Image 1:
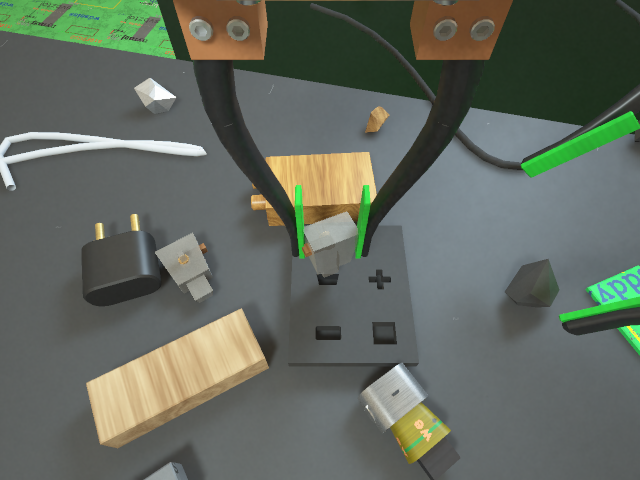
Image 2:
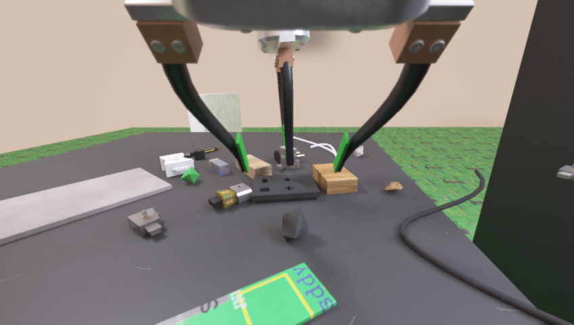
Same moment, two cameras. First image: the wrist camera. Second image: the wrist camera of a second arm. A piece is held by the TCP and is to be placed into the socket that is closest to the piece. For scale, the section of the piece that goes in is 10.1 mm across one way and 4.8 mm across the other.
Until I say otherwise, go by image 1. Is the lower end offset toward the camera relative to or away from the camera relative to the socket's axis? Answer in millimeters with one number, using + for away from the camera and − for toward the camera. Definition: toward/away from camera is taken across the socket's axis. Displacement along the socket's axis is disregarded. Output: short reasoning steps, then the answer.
Image 1: lower end at (329, 271), socket at (327, 279)
Image 2: lower end at (287, 174), socket at (286, 179)
Let g be the gap along the axis, d the offset away from image 1's camera, and s the offset to the right in image 1
s ≈ 0.6 mm
In image 1 it looks 4.2 mm out along the axis: 0.44 g + 0.9 d = 4.2
In image 2 it looks 6.1 mm out along the axis: 0.93 g + 0.01 d - 0.38 s = 6.1
Solving: g = 6.8 mm, d = 1.3 mm
Answer: 1.3
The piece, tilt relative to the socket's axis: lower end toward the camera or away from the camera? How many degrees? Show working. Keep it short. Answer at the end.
Lower end at (329, 271)
30 mm back along its center line: (330, 237)
If it were straight, that would be at (330, 239)
The difference has a component of 2.0 px away from the camera
At about 1.92 px/mm, that's 2.0 / 1.92 = 1.0 mm
Its top leans asin(1.0 / 30) = 2° that way, so its lower end points toward the camera
Answer: 2 degrees toward
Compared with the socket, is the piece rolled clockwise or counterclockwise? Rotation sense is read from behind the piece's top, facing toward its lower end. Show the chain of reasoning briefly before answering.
Across its lower end, its midline runs from (320, 274) to (337, 267)
Matched to the socket, that would run from (320, 271) to (338, 271)
So it's rolled about 24° counterclockwise
Answer: counterclockwise
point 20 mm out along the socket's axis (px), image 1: (328, 260)
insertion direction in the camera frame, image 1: [0.00, 0.53, 0.85]
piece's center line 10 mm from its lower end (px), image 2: (288, 167)
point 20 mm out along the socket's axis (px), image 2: (286, 164)
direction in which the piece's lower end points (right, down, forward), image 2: [-0.01, 0.95, 0.31]
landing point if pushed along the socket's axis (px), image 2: (288, 179)
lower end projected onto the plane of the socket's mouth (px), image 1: (329, 277)
